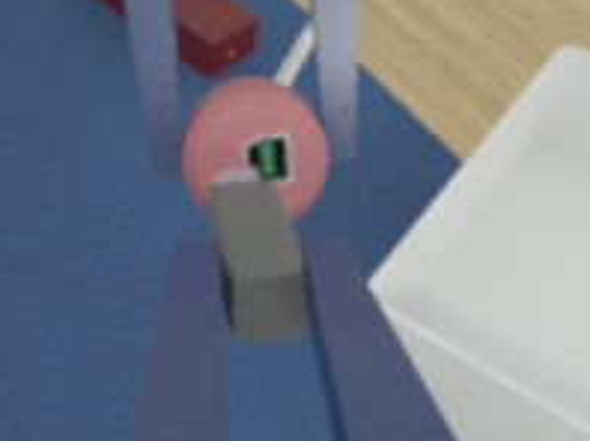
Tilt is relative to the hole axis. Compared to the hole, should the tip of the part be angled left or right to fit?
Right.

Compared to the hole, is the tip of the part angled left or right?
Left.

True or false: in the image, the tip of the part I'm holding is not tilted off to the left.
False

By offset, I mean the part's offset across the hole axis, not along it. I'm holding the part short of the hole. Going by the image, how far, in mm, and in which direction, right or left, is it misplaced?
6 mm, left

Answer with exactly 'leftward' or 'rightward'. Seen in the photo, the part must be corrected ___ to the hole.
rightward

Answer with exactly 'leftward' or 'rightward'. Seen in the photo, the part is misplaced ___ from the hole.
leftward

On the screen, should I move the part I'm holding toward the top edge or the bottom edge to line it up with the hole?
top

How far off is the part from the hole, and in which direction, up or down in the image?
2 mm down

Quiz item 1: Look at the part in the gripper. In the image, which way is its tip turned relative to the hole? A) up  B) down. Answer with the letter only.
A

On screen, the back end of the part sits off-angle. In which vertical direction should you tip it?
Up

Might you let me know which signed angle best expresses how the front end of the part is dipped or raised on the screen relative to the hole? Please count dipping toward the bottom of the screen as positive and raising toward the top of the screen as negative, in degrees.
-4°
